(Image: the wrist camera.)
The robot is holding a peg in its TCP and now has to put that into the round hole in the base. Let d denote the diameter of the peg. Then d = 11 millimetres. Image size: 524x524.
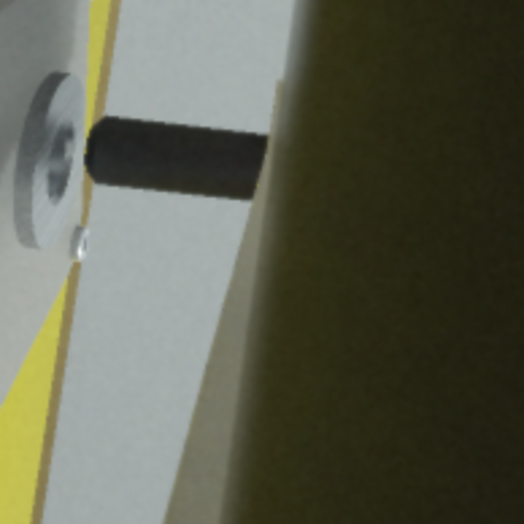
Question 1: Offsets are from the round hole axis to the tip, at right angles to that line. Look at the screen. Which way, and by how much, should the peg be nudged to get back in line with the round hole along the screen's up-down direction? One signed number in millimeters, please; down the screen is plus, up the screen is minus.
+2.5 mm
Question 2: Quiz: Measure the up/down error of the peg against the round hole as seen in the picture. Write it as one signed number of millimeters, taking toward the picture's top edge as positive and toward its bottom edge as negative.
+2.5 mm
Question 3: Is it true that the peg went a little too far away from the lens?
Yes
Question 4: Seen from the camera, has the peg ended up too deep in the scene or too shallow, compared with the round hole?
Too deep
